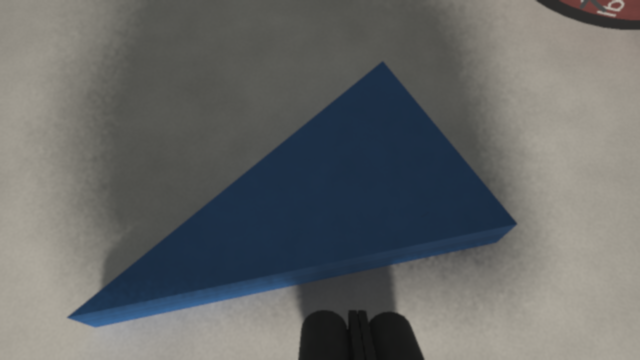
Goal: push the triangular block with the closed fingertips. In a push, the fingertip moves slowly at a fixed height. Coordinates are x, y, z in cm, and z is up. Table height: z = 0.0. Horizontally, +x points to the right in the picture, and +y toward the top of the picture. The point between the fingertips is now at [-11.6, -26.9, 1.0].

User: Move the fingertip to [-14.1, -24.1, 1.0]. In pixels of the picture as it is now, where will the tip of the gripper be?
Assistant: [259, 228]

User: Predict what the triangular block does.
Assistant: It slides, and turns clockwise by about 25° (seen from above).
